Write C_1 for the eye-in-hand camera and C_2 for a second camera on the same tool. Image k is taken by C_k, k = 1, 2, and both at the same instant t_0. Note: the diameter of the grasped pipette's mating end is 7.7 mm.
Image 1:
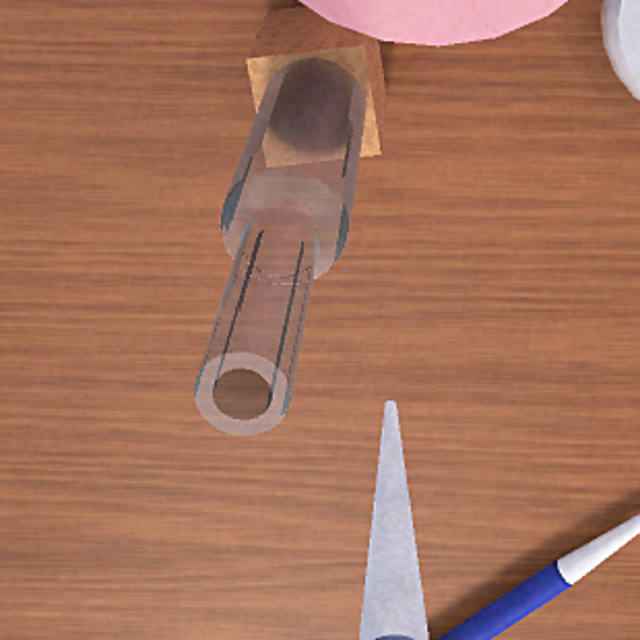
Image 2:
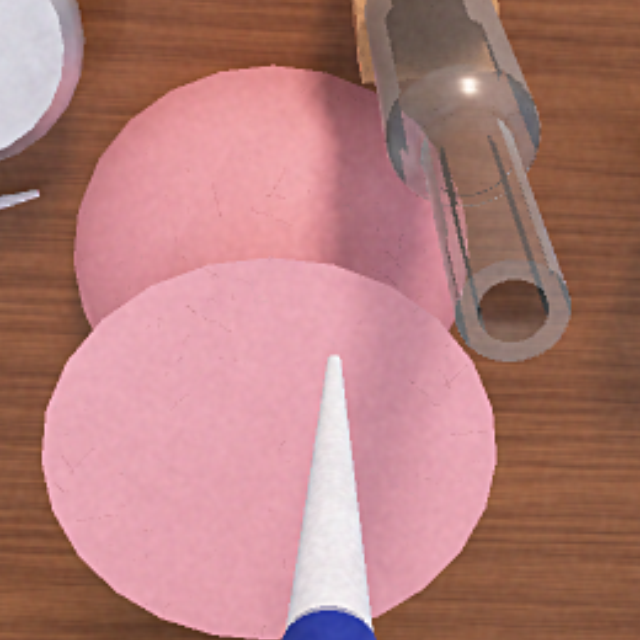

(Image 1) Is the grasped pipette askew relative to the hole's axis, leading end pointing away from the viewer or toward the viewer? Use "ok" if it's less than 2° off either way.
ok
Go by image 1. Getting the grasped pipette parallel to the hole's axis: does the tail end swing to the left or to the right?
left
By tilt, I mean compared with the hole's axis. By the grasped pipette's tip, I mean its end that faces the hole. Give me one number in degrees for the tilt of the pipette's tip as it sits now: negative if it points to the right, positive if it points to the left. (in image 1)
+2°
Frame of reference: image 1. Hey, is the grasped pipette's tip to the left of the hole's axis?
no
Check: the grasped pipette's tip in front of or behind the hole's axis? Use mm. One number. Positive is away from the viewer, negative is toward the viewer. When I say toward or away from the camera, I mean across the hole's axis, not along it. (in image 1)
-6.5
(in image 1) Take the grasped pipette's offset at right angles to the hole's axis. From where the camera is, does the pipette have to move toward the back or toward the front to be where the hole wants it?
back
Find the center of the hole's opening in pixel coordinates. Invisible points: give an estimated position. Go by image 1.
(242, 394)
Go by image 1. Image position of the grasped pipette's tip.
(390, 405)
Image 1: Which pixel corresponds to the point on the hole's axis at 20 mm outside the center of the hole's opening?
(219, 482)
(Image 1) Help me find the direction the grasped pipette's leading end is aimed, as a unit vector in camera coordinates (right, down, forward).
[-0.03, -0.34, 0.94]
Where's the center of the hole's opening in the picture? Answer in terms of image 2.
(513, 311)
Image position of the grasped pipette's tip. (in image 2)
(333, 360)
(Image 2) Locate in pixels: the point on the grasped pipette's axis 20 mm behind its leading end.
(332, 462)
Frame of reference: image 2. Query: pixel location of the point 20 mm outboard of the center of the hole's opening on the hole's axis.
(539, 402)
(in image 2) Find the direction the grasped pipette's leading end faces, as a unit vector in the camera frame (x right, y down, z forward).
[0.00, -0.40, 0.92]
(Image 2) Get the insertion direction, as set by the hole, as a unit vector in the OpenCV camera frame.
[-0.04, -0.40, 0.92]
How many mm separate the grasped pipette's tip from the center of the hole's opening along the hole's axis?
7.1 mm
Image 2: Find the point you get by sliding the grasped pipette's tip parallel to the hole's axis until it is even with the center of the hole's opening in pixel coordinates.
(331, 329)
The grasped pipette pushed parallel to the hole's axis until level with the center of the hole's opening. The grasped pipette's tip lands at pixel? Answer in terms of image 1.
(392, 376)
